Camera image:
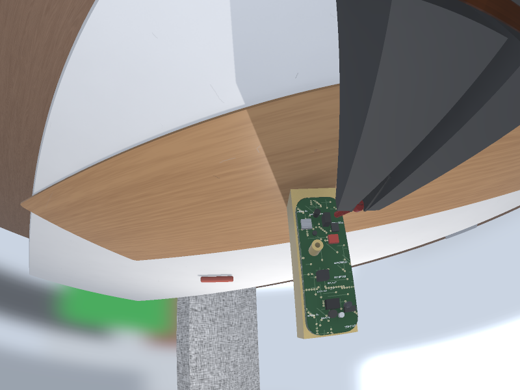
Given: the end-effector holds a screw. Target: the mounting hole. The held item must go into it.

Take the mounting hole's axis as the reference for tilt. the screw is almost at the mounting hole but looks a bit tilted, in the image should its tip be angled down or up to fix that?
its tip should be angled down.
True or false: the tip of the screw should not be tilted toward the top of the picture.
True
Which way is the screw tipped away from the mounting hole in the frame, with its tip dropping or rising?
rising
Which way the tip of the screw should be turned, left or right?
It should be turned to the right.
